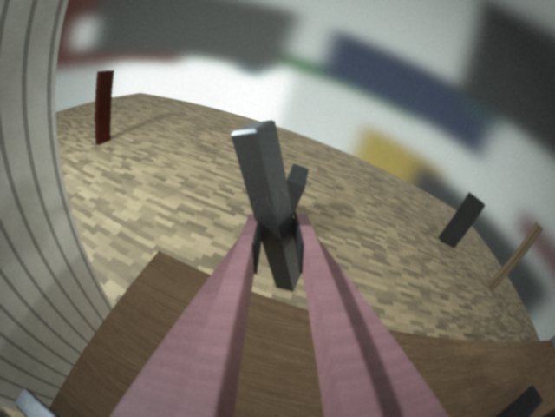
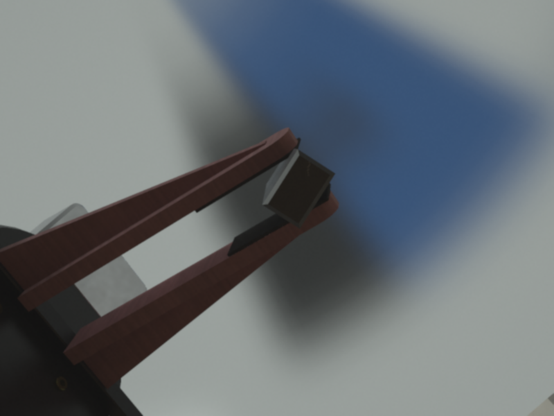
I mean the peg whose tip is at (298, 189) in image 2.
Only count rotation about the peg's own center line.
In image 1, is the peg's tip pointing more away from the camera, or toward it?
away
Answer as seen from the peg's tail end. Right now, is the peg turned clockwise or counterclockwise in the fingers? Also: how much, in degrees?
clockwise, 23.2°
